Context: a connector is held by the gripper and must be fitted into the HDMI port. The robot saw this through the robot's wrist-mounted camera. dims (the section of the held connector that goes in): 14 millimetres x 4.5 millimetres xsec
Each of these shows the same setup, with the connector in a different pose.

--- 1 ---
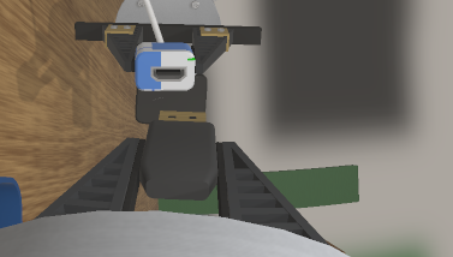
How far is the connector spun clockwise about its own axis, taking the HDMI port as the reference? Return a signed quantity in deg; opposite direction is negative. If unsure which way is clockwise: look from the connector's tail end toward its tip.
0
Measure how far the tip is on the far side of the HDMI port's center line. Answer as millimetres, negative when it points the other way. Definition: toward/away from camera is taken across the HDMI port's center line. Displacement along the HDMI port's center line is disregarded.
-10
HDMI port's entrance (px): (168, 74)
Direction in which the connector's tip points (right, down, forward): [-0.01, -0.30, 0.96]

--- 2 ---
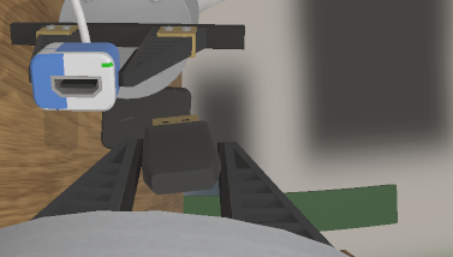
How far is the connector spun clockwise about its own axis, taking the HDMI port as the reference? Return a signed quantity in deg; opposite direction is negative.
-5
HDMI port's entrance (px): (76, 86)
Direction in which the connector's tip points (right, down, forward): [-0.10, -0.19, 0.98]

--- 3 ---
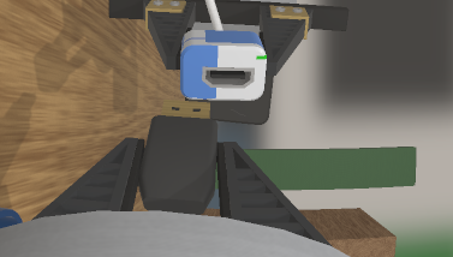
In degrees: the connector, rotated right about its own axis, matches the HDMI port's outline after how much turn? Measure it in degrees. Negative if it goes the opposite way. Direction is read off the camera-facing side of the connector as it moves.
-1
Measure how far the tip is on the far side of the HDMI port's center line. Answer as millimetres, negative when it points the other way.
4
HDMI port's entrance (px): (228, 77)
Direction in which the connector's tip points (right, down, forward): [0.05, -0.52, 0.85]

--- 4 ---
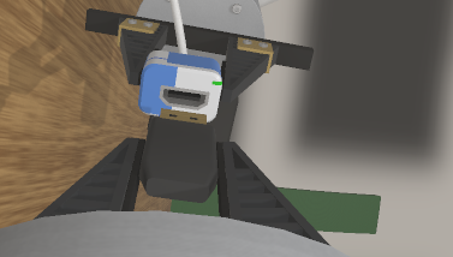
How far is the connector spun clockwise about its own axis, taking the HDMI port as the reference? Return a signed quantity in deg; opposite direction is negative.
0
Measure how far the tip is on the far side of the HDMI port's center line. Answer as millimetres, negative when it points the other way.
0
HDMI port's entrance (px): (183, 98)
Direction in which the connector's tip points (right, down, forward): [-0.01, -0.30, 0.95]

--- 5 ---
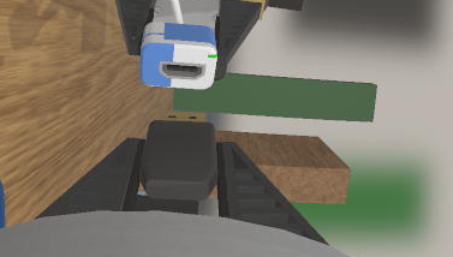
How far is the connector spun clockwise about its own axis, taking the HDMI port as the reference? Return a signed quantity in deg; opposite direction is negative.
-4
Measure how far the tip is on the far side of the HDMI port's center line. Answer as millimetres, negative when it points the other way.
-2
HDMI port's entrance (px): (182, 70)
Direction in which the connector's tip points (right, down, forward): [-0.01, -0.30, 0.96]
